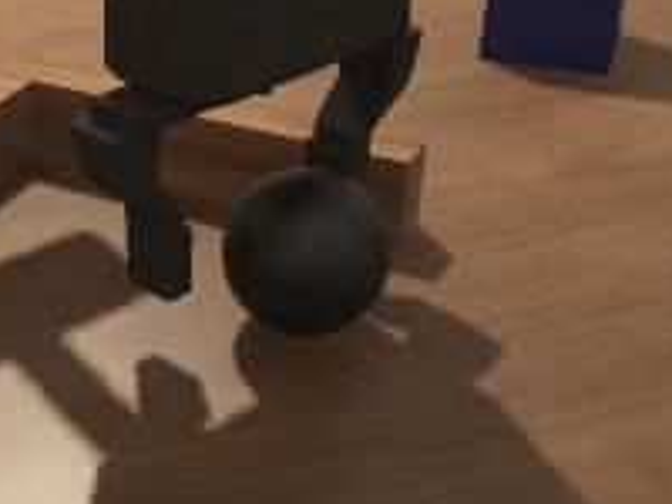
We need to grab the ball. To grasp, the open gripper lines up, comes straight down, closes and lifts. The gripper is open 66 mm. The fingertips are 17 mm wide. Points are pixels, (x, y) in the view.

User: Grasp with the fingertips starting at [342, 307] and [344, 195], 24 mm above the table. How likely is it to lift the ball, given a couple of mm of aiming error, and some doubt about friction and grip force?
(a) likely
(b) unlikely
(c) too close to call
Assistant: a
